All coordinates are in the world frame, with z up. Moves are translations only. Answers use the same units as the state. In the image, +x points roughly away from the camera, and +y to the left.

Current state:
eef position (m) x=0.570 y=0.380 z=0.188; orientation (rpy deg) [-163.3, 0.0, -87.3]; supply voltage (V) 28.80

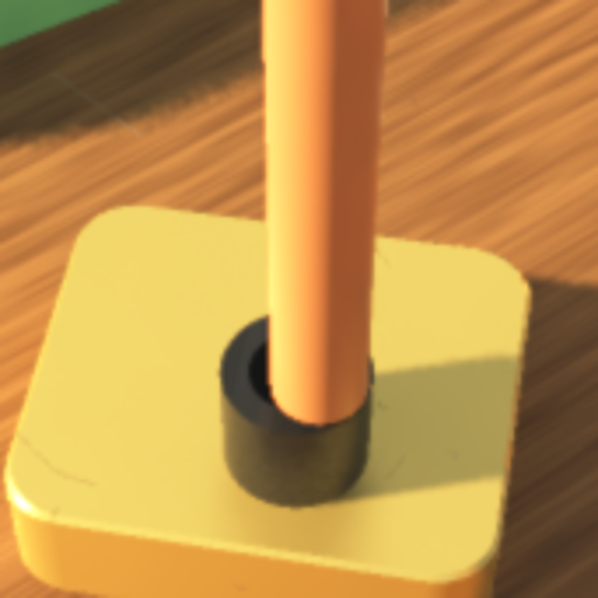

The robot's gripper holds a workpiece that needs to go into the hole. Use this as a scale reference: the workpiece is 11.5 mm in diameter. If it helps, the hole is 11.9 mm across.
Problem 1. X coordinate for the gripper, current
0.570
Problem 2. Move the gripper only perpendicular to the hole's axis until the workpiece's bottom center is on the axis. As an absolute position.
x=0.573 y=0.383 z=0.188
